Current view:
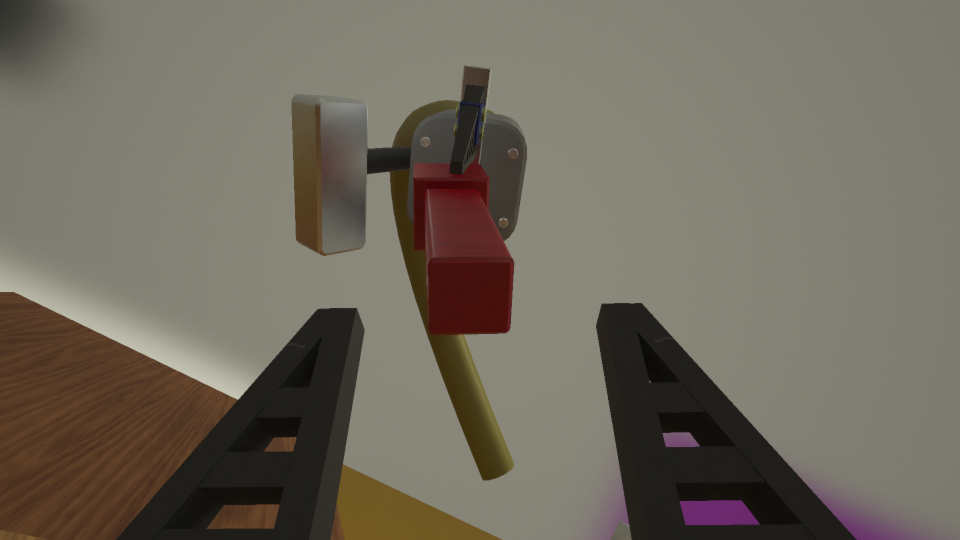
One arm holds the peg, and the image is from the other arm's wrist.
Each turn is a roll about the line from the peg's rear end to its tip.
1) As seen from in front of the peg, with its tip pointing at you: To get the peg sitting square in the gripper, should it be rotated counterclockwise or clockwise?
Clockwise

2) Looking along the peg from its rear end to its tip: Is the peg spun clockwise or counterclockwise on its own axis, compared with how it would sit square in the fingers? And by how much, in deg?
Clockwise, 5°

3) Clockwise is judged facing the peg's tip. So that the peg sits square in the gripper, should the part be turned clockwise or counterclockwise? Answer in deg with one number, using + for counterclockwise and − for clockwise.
-5

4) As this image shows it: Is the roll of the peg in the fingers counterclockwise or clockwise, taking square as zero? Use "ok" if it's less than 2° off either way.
Counterclockwise
